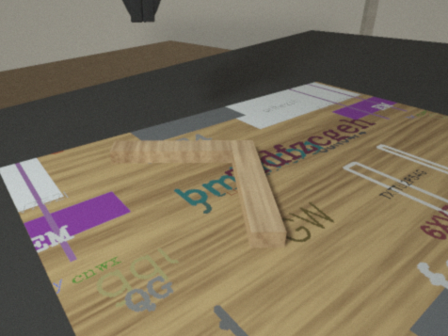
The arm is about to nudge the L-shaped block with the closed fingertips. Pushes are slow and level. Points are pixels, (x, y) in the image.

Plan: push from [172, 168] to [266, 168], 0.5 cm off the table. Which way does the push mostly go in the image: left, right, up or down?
right

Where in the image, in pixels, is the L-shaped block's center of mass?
[211, 167]

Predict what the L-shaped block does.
It slides along with almost no turn.
